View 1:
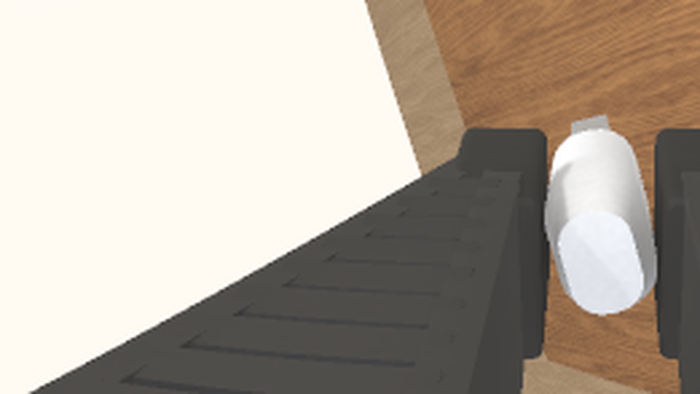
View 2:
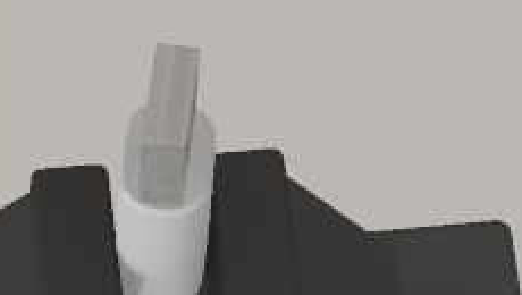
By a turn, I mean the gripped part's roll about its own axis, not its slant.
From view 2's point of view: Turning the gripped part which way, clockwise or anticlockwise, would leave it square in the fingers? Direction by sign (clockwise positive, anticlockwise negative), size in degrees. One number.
-14.5
